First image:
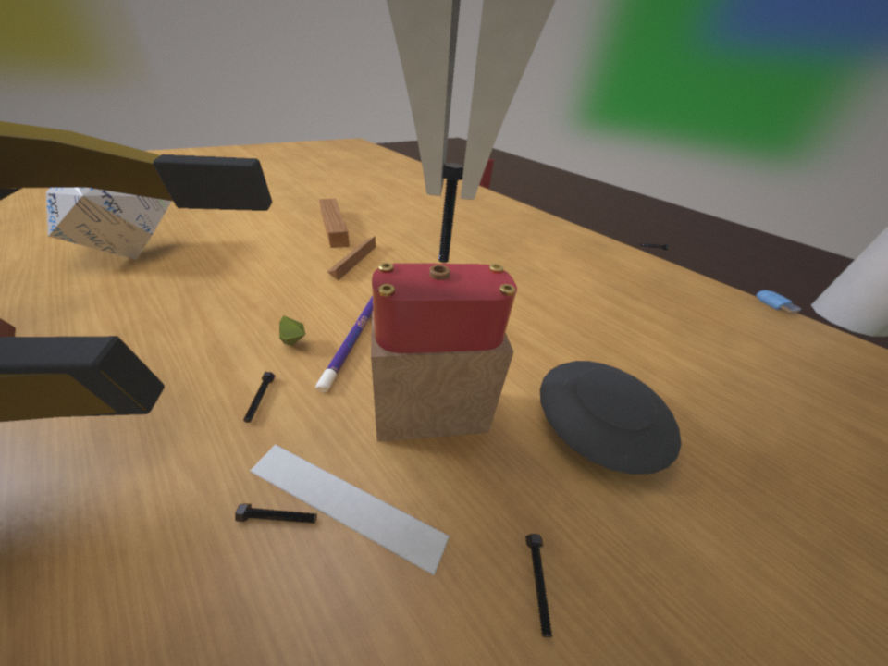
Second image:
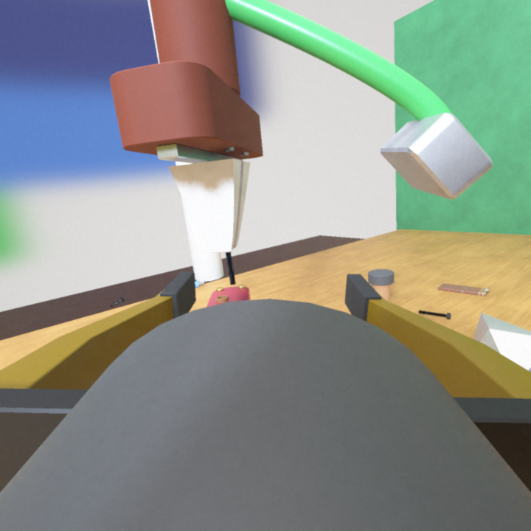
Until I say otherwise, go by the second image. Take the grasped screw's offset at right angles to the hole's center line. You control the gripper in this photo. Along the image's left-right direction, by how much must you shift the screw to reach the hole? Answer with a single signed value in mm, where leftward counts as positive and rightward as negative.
+9 mm
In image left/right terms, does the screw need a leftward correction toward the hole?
Yes
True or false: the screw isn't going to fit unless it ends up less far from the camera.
False
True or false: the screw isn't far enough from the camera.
True
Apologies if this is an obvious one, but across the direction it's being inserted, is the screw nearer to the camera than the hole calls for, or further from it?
nearer
